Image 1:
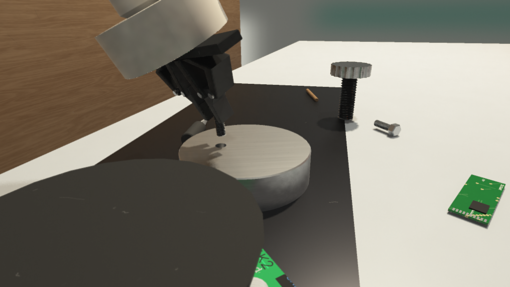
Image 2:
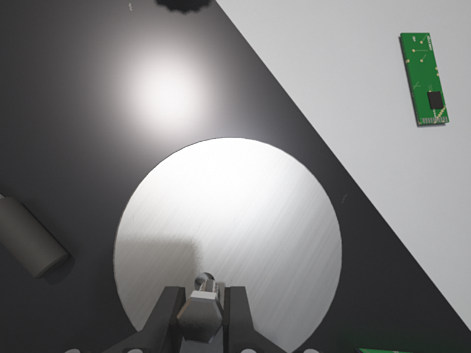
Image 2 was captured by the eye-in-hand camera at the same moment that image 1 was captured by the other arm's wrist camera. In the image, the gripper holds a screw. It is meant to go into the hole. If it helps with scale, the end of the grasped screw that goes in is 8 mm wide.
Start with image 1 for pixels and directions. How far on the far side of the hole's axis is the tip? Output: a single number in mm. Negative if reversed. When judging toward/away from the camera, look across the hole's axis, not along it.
-1.5
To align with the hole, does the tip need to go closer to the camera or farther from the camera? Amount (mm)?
1.5 mm farther
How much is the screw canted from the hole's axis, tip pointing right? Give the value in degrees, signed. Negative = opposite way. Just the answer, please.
5
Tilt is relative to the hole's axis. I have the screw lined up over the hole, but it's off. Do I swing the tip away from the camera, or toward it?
Away from the camera.
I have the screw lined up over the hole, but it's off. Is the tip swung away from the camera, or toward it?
Toward the camera.
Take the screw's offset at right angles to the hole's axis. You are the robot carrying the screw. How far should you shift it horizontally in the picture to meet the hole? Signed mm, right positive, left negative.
-1.1 mm
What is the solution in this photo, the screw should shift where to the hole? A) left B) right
A
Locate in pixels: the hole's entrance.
x=220, y=145
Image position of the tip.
x=221, y=135
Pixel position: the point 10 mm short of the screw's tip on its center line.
x=219, y=123
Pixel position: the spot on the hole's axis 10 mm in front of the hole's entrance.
x=220, y=134
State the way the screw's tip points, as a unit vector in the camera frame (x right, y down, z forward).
[0.12, 0.95, 0.29]
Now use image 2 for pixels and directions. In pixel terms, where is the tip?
x=209, y=289
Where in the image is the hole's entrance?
x=204, y=283
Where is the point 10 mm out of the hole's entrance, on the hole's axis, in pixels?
x=205, y=289
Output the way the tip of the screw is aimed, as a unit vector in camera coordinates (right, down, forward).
[0.00, 0.13, 0.99]
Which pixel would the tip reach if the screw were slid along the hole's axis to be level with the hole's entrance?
x=208, y=282
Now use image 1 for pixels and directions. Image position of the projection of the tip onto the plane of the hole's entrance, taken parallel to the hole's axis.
x=222, y=146
